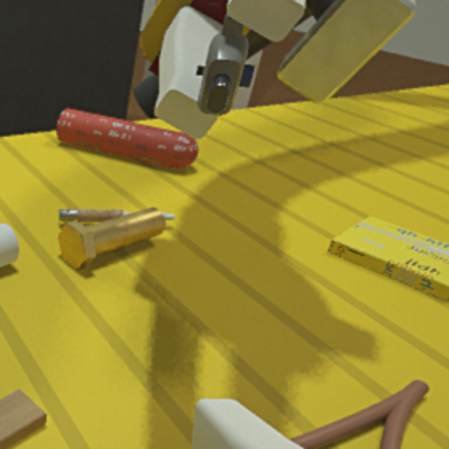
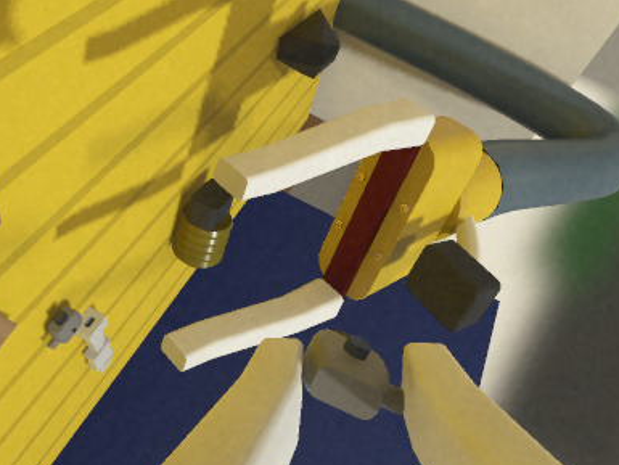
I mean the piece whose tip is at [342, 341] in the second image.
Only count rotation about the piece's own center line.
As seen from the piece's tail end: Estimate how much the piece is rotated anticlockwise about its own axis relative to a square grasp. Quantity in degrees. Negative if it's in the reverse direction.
-24

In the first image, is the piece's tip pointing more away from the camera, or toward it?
Toward
